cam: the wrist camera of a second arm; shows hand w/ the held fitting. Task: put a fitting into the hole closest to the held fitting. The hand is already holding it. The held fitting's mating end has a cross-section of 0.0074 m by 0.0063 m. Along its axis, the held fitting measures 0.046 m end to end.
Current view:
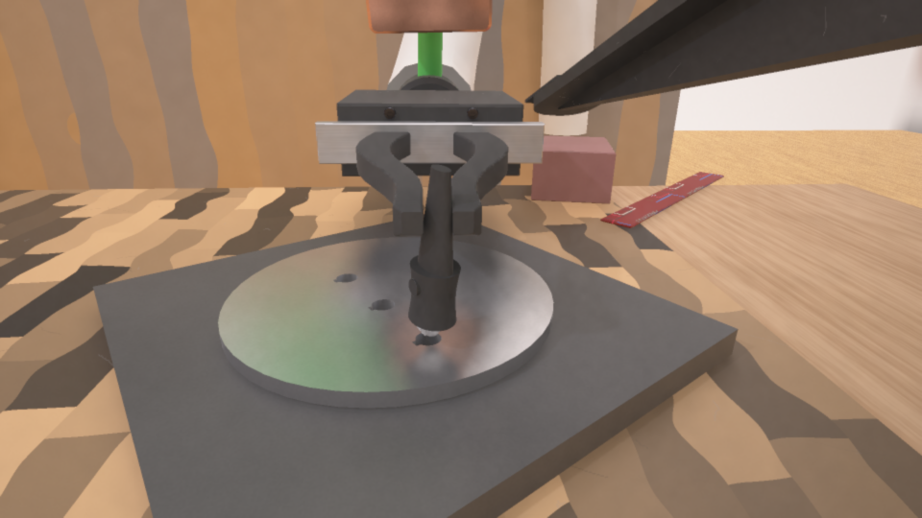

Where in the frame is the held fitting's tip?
[431, 332]
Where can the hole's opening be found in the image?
[428, 338]
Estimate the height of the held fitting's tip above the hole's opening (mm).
2.6
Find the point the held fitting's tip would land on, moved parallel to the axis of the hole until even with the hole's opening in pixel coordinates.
[431, 340]
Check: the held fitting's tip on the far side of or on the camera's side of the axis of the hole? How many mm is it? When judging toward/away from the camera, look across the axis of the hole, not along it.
1.1 mm to the camera's side
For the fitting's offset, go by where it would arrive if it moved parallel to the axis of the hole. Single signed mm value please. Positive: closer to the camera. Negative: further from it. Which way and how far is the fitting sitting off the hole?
1.1
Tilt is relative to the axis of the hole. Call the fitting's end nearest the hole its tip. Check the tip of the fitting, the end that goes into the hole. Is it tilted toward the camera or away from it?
Away from it
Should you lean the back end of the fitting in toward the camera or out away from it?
away
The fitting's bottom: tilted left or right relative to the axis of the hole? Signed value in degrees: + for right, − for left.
-4
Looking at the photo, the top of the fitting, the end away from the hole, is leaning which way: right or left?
right
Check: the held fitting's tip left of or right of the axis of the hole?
Right
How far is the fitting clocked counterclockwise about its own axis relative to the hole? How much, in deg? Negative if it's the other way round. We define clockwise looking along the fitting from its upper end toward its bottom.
-3
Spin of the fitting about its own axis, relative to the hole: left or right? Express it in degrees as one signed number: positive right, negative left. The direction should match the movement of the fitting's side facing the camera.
-3
